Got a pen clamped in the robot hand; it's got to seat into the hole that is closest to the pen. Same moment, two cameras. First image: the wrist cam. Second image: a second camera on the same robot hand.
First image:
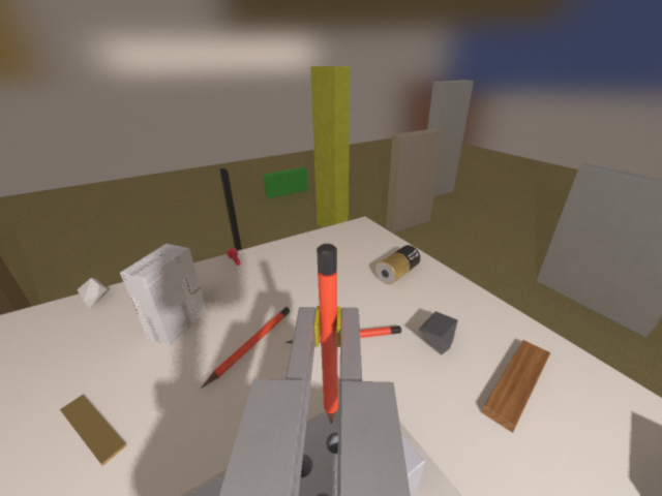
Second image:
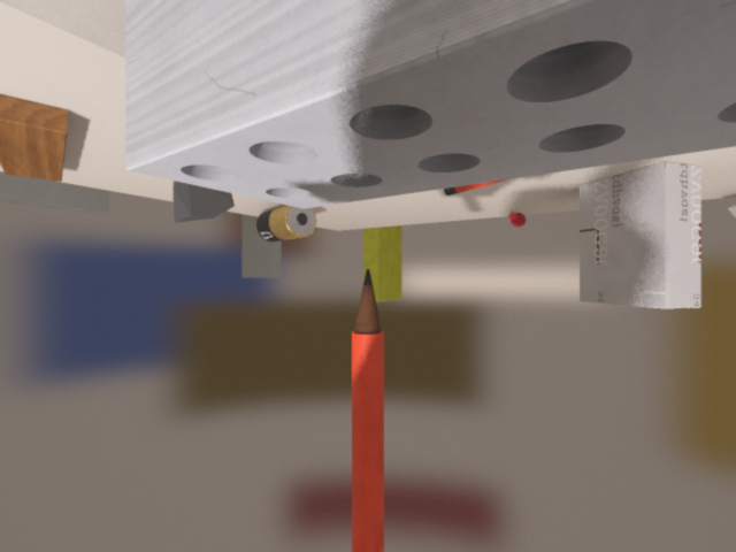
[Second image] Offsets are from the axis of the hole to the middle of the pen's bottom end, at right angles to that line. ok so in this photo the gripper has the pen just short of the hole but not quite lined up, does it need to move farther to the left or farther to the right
farther to the left
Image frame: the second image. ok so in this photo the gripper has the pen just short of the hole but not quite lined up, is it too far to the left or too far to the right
too far to the right
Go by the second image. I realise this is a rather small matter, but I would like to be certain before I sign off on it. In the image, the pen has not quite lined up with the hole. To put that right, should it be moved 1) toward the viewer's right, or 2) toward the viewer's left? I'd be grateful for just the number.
2
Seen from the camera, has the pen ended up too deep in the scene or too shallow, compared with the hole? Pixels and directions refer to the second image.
Too shallow
